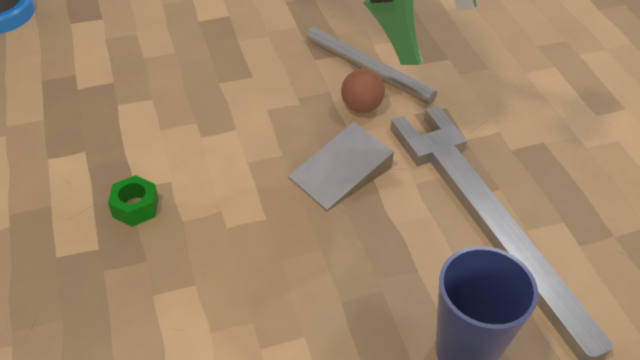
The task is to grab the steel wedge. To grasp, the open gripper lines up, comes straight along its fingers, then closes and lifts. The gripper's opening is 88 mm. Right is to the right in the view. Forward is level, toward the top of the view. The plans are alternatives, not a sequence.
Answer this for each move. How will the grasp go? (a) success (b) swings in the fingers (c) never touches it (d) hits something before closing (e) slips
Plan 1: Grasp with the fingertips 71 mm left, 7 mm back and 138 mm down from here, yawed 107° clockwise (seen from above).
a
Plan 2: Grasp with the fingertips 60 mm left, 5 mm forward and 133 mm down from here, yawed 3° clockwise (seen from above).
e
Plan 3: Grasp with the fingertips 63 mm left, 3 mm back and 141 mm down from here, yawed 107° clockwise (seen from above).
a
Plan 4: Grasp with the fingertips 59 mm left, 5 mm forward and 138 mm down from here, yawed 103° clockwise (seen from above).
a
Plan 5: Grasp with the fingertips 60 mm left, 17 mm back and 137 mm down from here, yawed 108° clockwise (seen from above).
a
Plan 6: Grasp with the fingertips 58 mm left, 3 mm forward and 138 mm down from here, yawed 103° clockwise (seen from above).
a
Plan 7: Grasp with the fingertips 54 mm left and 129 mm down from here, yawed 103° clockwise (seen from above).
a
